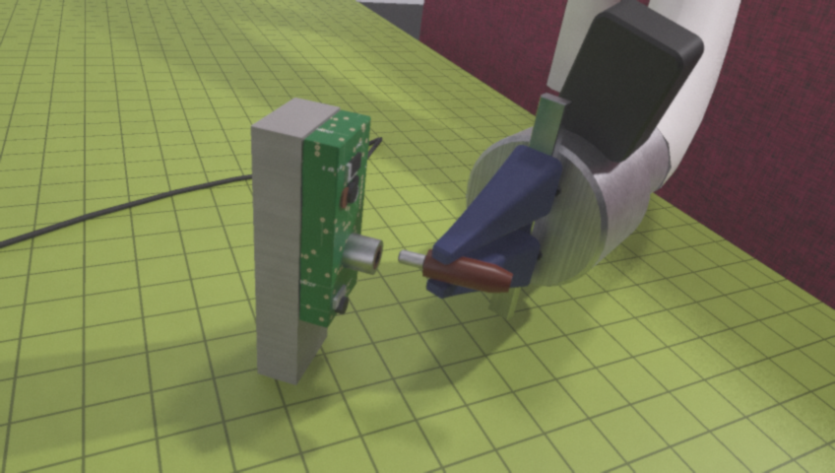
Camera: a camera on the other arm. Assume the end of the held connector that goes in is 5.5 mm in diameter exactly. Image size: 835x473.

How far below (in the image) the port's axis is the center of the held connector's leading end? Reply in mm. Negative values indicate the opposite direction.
-3
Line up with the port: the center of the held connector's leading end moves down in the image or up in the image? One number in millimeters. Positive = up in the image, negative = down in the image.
-3
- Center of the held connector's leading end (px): [399, 255]
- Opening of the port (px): [377, 257]
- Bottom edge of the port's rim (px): [375, 264]
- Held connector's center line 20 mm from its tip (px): [448, 268]
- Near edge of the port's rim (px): [375, 257]
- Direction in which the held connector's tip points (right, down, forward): [-0.96, -0.23, 0.17]
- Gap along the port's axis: 8 mm
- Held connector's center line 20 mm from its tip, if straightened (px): [448, 268]
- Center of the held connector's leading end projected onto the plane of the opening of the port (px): [378, 250]
